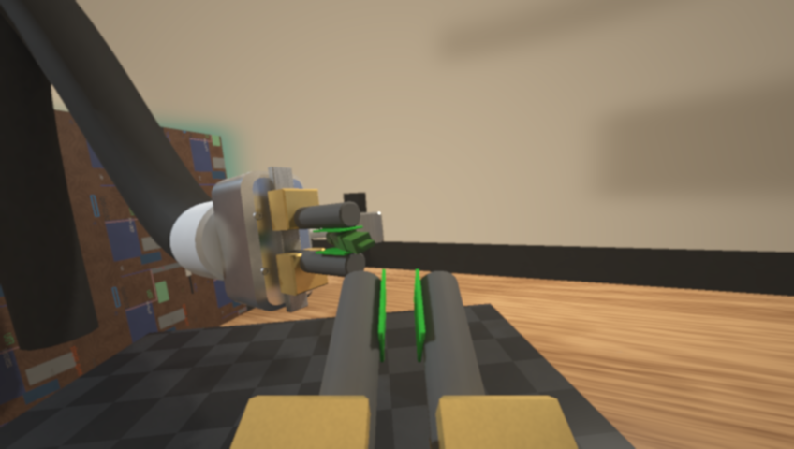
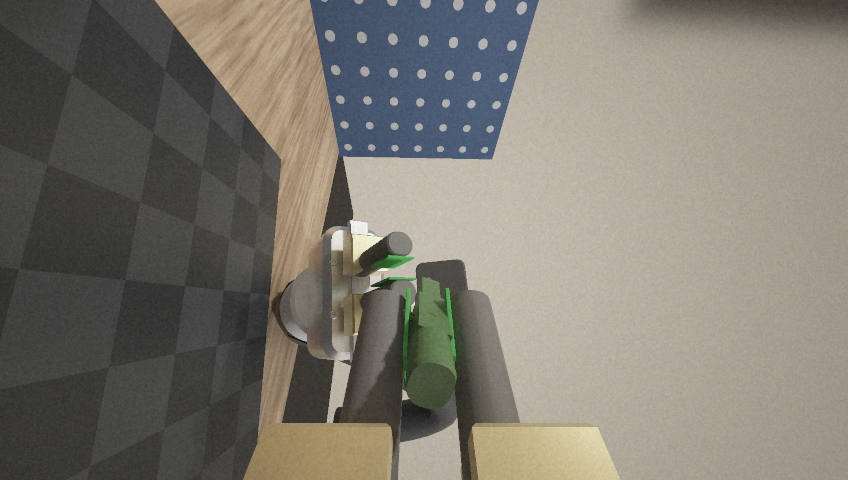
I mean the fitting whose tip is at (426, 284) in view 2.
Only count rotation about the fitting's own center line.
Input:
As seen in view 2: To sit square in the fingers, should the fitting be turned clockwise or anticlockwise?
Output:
anticlockwise

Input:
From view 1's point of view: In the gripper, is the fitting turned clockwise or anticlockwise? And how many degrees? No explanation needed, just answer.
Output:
18.7 degrees anticlockwise

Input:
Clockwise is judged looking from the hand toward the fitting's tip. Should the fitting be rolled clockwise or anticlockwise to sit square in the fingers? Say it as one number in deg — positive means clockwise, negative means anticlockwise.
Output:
-18.7

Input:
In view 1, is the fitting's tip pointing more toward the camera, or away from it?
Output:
toward
